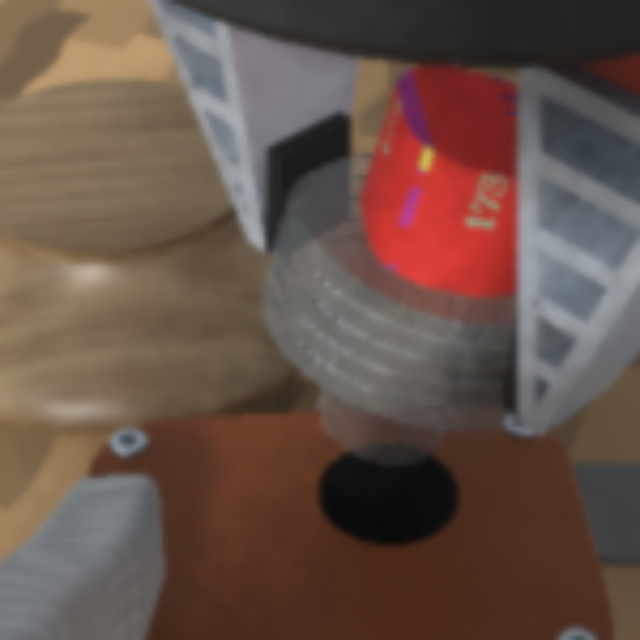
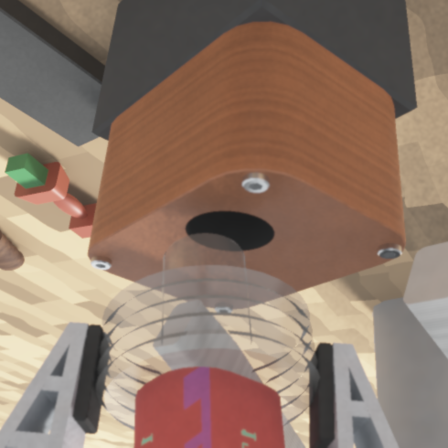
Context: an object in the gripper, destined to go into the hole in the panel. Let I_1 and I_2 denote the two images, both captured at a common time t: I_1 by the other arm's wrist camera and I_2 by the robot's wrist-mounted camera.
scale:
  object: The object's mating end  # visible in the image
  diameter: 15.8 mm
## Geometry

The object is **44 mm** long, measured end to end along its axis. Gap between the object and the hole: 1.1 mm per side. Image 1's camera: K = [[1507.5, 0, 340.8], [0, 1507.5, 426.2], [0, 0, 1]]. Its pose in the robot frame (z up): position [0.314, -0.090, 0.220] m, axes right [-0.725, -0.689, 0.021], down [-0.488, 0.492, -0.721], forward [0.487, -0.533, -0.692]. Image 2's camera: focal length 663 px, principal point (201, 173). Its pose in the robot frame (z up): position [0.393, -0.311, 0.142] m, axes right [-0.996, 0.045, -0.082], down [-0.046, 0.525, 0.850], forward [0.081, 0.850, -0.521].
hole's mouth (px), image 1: (388, 492)
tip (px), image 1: (378, 424)
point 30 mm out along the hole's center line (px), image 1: (399, 308)
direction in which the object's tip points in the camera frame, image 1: [-0.25, 0.75, 0.61]
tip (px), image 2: (203, 257)
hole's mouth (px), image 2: (229, 232)
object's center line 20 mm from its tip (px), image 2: (207, 351)
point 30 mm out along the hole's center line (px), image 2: (219, 383)
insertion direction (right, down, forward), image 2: [0.08, -0.85, 0.52]
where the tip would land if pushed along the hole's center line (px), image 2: (206, 224)
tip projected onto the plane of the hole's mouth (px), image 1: (376, 464)

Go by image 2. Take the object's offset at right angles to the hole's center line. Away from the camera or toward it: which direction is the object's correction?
Away from the camera.

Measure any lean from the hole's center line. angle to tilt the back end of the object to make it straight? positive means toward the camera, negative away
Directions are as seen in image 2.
-12.7°

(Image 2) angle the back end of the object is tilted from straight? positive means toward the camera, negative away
+12.7°

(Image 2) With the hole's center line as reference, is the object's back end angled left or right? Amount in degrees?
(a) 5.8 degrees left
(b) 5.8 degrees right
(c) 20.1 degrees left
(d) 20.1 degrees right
b

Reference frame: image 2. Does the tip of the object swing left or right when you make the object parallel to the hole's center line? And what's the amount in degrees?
5.8 degrees right

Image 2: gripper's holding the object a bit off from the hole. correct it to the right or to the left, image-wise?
to the right

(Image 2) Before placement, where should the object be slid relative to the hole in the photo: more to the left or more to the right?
It should be slid more to the right.
